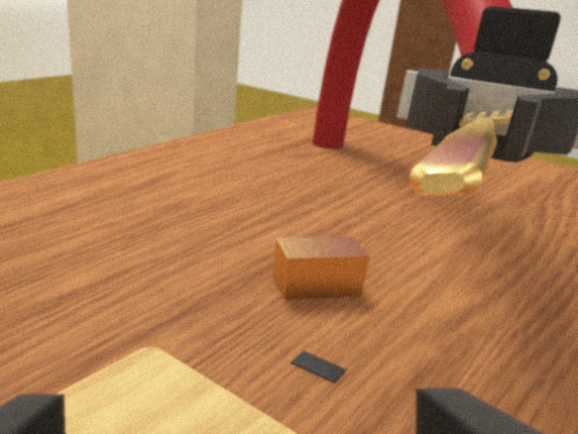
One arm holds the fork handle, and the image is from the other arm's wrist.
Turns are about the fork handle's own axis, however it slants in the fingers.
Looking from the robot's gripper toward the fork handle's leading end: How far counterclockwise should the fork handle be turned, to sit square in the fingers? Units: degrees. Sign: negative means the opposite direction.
13.2
